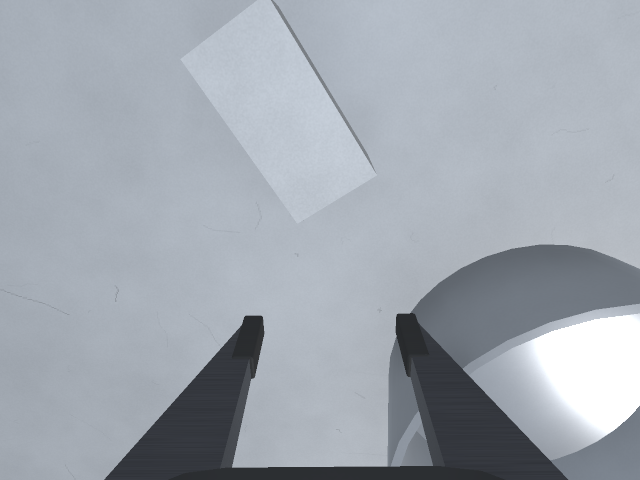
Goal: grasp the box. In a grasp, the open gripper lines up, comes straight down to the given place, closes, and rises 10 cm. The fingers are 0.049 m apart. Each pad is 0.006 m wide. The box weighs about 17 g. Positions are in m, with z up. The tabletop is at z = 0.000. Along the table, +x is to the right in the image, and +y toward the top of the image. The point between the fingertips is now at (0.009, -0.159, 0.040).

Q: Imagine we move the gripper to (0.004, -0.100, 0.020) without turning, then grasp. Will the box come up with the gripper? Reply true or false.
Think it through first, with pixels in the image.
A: Open fingertips: (247, 157) and (383, 154)
Their height above the table: 0.020 m
Way in: clear.
The fingers overlap it by 0.014 m from their tips.
Width at the pads: 0.041 m
Once gripped, the pads press on it about 20° from head-on.
Weight: about 17 g
Center of mass: (287, 113), 0.017 m horizontally from the middle of where it's gripped
The pads can hold that.
Answer: true
